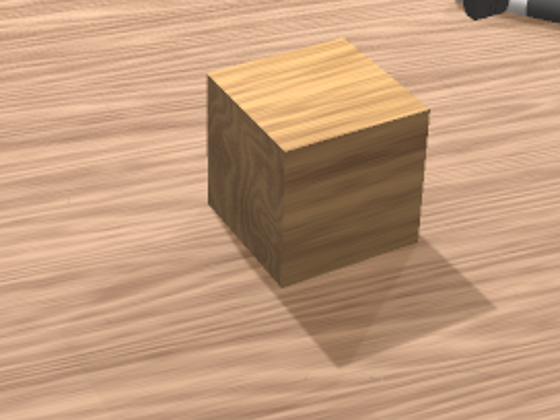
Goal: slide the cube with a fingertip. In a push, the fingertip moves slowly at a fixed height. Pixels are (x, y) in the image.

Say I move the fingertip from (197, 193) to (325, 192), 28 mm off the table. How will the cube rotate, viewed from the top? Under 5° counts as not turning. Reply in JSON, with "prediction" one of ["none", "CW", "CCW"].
{"prediction": "CCW"}
